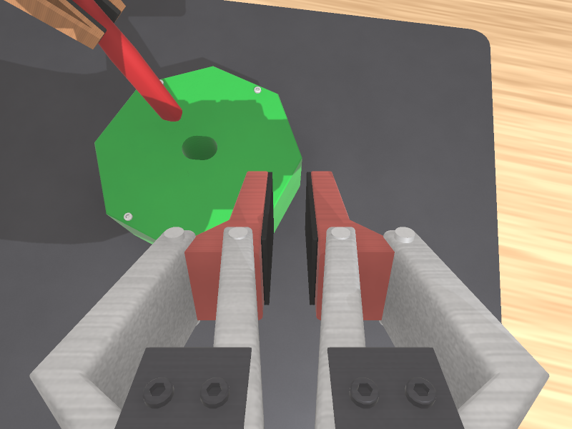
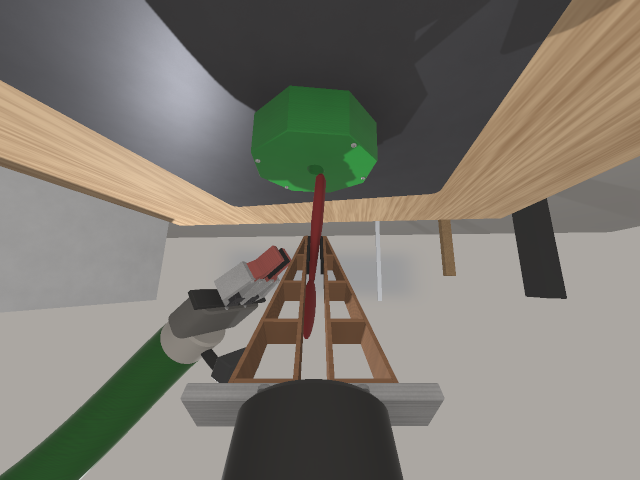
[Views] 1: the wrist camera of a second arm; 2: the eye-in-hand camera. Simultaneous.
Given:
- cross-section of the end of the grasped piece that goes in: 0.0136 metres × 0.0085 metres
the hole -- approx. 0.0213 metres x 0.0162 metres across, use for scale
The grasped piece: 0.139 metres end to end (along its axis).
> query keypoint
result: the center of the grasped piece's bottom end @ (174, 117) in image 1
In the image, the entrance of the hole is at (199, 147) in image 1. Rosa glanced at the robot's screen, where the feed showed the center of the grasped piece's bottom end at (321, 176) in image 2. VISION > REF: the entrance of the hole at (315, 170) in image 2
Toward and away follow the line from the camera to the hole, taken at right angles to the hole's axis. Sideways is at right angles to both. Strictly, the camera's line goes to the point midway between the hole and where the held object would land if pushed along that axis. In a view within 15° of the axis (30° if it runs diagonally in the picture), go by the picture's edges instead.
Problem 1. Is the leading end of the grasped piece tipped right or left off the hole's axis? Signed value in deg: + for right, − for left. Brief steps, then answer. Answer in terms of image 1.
Leading end at (174, 117)
50 mm back along its center line: (121, 52)
If it were straight, that would be at (142, 51)
The difference has a component of 19.8 px left
At about 2.28 px/mm, that's 19.8 / 2.28 = 8.7 mm
Its tail end leans asin(8.7 / 50) = 10° that way, so its leading end points right
Final answer: 10
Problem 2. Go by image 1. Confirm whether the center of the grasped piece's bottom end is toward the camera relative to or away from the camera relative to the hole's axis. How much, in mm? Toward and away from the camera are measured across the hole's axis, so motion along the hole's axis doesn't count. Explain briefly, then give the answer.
Image 1: leading end at (174, 117), hole at (199, 147)
Image 2: leading end at (321, 176), hole at (315, 170)
Let g be the gap along the axis, d the offset away from image 1's camera, and s the offset to the right in image 1
s ≈ -5.8 mm
In image 1 it looks 20.6 mm out along the axis: 0.54 g + 0.84 d + 0.02 s = 20.6
In image 2 it looks 5.4 mm out along the axis: 0.88 g - 0.36 d + 0.3 s = 5.4
Solving: g = 14.4 mm, d = 15.4 mm
Final answer: away, 15.4 mm
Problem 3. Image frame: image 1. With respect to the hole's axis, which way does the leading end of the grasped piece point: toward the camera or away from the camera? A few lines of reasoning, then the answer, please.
If it were straight, the grasped piece would be seen about 38° from end-on
It's seen about 45° from end-on
Its tail end leans 45 - 38 = 7° away from the camera, so its leading end points toward the camera
Final answer: toward
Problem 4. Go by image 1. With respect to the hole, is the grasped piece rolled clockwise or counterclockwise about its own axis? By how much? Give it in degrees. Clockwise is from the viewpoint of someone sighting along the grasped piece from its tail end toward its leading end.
clockwise, 2°
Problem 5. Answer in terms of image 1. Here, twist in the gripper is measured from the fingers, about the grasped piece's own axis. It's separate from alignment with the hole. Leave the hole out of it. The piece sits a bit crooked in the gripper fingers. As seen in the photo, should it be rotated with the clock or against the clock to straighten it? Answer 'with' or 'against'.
with
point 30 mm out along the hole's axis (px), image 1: (186, 118)
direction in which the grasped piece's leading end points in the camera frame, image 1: [0.20, 0.35, 0.92]
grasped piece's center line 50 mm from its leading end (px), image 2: (316, 224)
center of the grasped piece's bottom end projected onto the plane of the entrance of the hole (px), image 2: (321, 162)
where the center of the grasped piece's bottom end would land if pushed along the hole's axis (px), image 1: (181, 131)
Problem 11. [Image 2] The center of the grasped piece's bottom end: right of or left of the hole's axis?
right
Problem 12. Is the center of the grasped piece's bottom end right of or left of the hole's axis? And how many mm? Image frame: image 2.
right, 5.7 mm
